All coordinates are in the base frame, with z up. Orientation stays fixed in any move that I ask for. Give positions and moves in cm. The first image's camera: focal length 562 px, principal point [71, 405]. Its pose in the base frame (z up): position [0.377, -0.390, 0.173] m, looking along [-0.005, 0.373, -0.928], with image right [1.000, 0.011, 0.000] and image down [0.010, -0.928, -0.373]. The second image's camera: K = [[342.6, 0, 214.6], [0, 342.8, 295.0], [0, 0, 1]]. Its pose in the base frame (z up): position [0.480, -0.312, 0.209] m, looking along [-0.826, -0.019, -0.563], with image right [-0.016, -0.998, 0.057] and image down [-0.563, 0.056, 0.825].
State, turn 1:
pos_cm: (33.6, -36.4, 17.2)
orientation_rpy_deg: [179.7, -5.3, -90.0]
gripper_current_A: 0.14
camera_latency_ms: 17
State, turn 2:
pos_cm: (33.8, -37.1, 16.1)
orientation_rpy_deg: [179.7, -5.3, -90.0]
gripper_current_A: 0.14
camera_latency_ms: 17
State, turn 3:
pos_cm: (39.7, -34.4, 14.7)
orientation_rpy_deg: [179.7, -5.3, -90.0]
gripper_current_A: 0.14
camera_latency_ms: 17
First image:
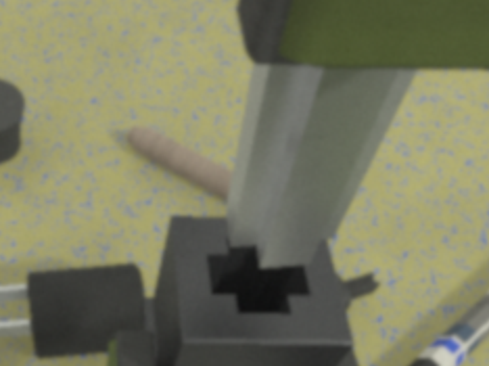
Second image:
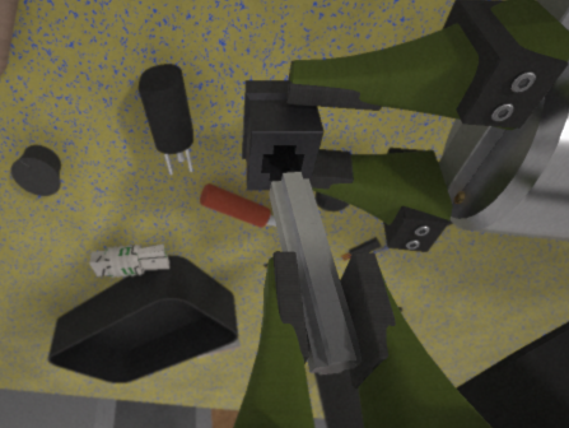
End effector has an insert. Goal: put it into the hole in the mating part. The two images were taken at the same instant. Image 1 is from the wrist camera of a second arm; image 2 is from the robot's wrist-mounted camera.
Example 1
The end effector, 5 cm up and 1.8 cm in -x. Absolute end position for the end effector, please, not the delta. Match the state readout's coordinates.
(37.9, -34.4, 19.7)
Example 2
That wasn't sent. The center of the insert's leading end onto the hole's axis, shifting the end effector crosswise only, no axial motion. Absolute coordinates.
(39.8, -34.3, 14.7)
